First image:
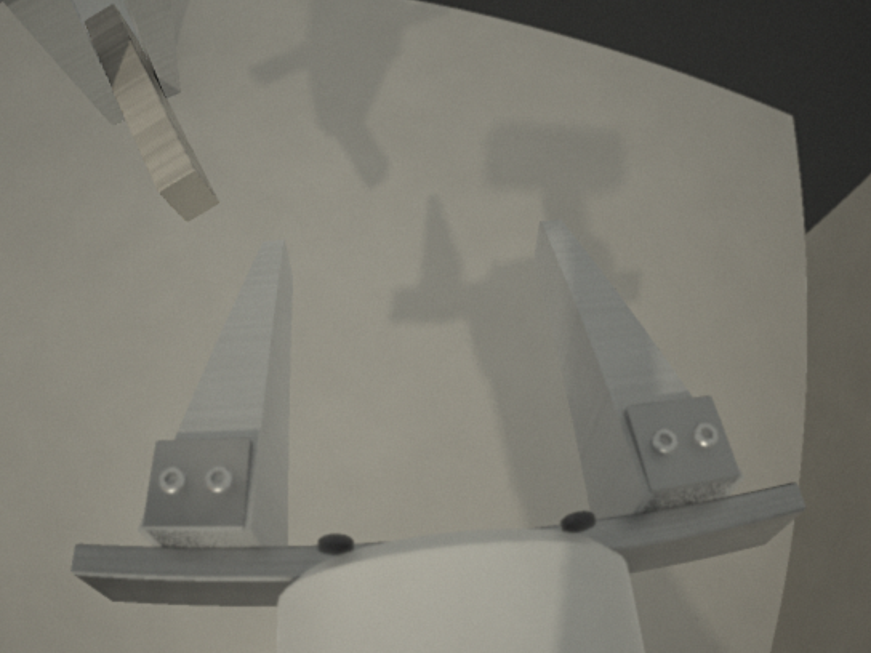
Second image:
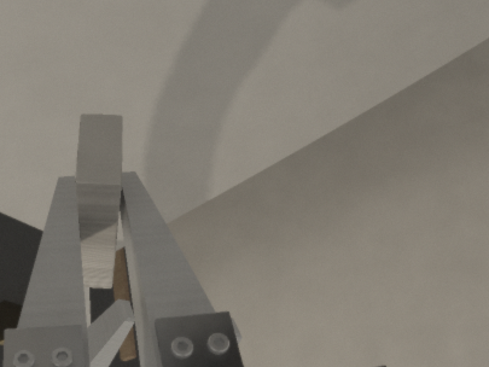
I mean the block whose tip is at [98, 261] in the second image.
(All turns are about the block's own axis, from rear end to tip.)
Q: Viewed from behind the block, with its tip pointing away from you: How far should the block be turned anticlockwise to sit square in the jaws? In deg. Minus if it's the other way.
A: 8
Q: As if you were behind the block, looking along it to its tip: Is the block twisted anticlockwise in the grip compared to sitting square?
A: No
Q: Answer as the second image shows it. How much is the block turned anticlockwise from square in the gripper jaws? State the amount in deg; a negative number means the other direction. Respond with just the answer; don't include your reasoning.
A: -8
